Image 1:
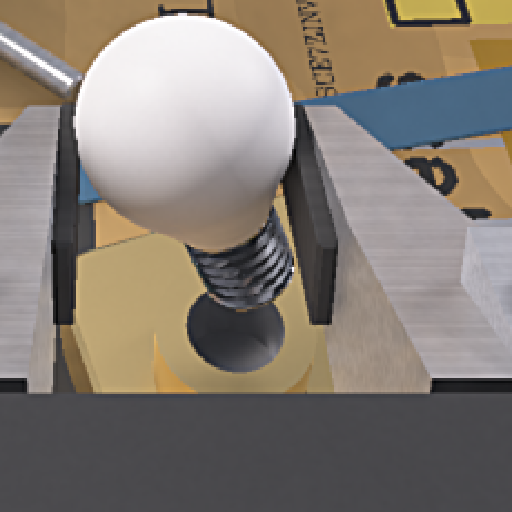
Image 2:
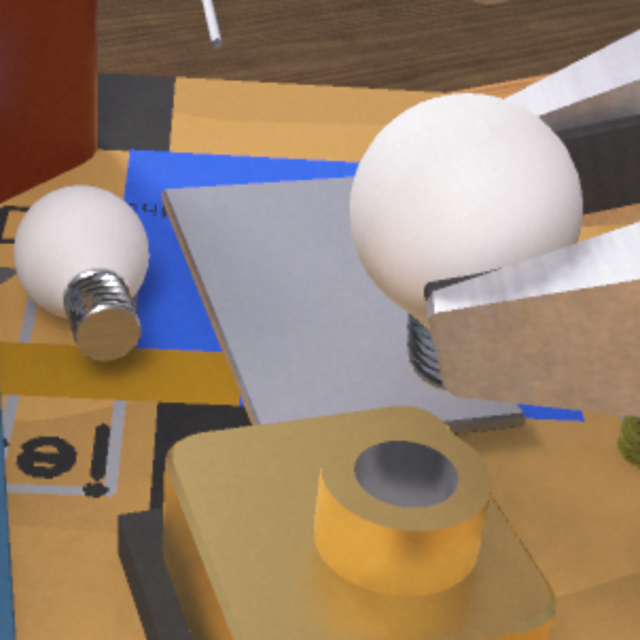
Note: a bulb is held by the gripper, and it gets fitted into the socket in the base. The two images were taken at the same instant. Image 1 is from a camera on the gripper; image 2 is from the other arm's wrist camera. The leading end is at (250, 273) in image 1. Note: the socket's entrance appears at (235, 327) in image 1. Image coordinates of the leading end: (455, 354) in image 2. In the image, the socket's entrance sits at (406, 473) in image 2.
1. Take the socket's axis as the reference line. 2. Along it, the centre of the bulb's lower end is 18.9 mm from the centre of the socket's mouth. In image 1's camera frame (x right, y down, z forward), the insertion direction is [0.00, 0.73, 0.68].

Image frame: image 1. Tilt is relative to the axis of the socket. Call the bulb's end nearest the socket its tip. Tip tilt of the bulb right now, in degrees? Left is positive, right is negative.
-21°
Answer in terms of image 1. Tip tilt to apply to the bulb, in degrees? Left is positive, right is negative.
+21°
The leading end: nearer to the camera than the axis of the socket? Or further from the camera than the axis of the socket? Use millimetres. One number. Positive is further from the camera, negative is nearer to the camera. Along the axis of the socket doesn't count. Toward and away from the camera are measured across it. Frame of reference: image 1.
-3.6
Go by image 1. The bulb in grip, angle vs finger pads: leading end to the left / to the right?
Right
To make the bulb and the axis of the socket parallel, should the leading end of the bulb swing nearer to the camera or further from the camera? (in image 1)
Further
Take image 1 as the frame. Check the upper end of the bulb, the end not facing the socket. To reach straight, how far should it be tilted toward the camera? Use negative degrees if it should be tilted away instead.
3°
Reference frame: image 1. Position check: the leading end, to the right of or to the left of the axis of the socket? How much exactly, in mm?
1.0 mm right
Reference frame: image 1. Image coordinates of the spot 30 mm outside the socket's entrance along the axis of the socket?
(252, 194)
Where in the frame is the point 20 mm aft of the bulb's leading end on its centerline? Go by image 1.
(202, 164)
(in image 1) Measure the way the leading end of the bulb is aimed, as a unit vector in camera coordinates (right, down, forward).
[0.34, 0.76, 0.55]
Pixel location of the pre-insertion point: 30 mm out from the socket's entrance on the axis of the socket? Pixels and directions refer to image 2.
(437, 276)
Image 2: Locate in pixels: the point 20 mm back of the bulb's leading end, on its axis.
(462, 250)
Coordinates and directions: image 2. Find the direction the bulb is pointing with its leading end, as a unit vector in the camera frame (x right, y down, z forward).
[0.06, 0.56, 0.83]
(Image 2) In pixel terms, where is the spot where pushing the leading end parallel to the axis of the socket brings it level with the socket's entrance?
(434, 473)
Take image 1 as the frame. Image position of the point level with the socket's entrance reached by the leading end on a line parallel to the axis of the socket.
(239, 352)
